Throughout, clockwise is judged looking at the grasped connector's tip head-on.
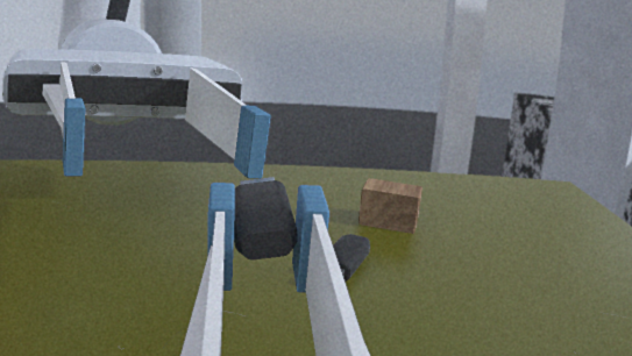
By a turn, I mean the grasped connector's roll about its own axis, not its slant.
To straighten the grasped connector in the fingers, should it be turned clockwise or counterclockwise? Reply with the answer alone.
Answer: Counterclockwise
